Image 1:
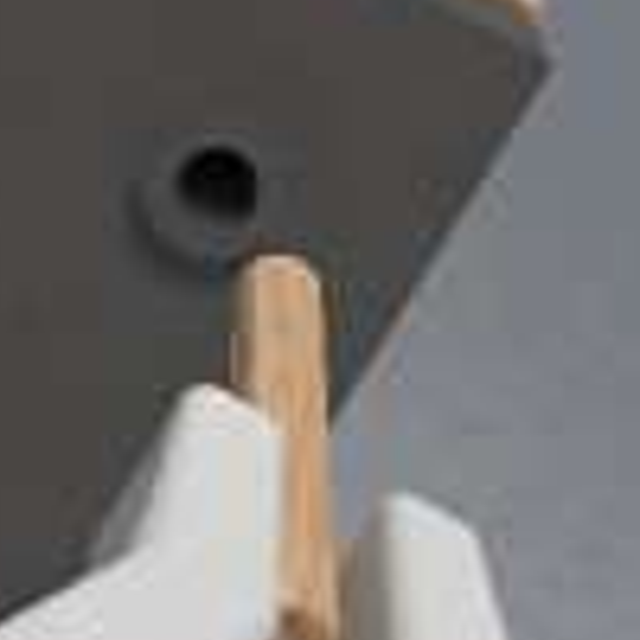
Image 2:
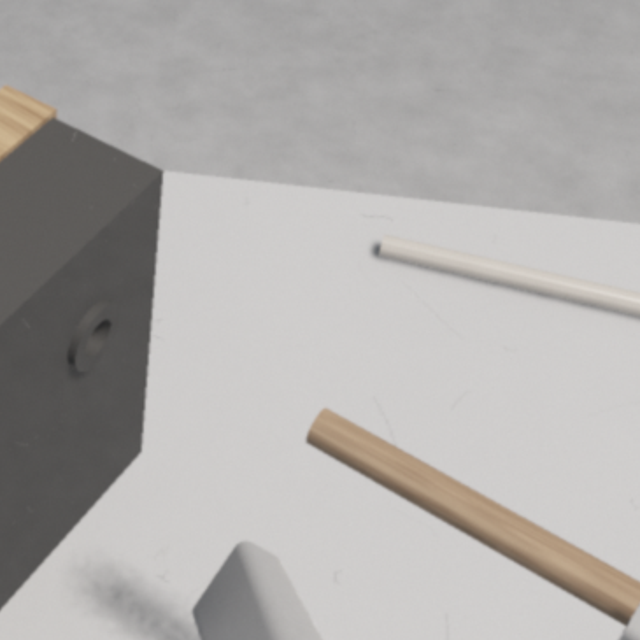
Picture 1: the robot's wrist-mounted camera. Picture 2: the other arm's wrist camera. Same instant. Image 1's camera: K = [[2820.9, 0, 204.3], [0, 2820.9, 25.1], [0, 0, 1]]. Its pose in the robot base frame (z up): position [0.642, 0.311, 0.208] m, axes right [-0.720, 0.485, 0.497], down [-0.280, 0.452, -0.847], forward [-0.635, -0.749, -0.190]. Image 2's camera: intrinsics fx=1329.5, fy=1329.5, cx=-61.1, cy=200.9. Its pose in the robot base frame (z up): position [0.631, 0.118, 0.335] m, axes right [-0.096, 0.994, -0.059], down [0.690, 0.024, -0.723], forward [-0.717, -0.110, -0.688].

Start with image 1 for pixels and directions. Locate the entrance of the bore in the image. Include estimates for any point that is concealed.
[217, 187]
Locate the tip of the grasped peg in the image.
[277, 296]
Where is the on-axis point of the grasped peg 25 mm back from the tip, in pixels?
[277, 404]
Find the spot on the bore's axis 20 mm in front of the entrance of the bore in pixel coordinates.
[213, 248]
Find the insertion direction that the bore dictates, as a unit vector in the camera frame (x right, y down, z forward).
[0.02, -0.21, 0.98]
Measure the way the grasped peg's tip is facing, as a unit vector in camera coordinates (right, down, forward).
[0.02, -0.21, 0.98]
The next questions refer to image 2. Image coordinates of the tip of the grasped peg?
[316, 425]
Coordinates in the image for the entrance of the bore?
[98, 338]
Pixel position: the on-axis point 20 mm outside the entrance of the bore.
[189, 391]
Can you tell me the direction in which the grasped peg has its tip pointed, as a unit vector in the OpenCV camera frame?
[-0.75, -0.42, 0.51]
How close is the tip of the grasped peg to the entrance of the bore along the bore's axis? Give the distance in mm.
42.3 mm
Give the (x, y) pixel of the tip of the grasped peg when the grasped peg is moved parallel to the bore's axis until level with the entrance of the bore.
[110, 309]
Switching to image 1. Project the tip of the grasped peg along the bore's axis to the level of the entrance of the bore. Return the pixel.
[276, 160]
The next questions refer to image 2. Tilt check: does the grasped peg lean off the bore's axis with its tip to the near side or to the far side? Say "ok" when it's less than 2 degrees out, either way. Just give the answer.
ok
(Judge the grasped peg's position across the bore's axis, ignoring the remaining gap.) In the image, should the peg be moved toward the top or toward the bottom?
Bottom
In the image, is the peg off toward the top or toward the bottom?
Top
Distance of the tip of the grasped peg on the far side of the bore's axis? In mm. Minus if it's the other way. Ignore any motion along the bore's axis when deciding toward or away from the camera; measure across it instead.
-2.0
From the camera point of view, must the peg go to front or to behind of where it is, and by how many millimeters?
To behind, 2.0 mm
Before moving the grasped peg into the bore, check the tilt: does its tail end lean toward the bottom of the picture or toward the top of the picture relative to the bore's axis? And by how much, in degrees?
0 degrees
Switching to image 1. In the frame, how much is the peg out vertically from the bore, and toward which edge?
2.6 mm, toward the top edge
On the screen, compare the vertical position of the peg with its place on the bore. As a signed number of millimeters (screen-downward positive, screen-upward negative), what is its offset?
-2.6 mm
